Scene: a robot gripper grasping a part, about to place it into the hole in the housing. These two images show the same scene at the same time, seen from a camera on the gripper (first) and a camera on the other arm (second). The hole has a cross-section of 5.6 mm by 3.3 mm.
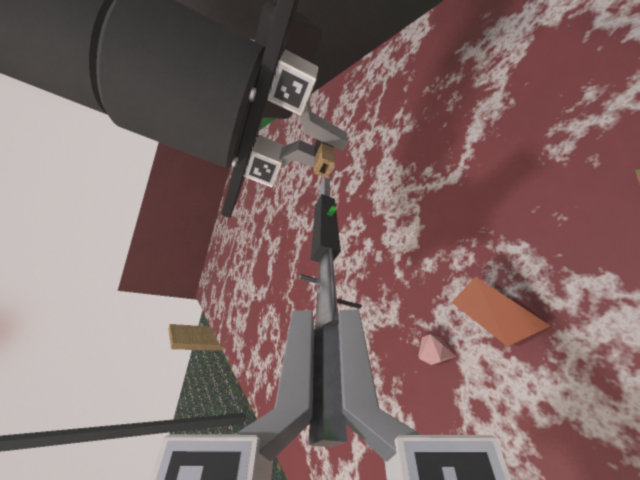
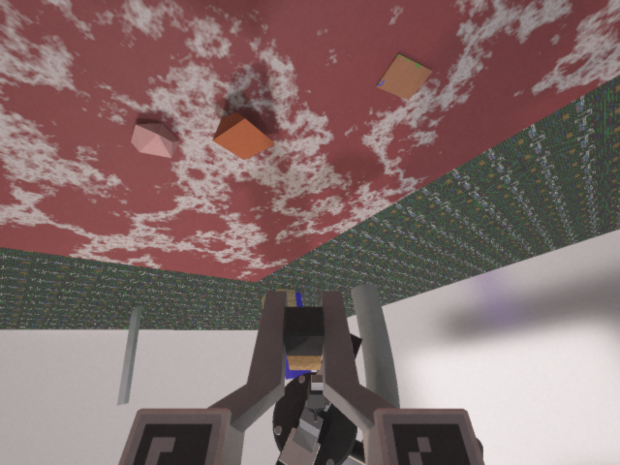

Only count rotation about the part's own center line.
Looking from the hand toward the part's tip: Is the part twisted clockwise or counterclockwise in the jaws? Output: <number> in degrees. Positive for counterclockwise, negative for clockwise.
-26.7
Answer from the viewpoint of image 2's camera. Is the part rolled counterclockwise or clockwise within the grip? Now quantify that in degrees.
Counterclockwise, 26.7°
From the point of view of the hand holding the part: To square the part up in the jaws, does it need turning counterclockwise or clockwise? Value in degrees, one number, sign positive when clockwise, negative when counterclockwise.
-26.7
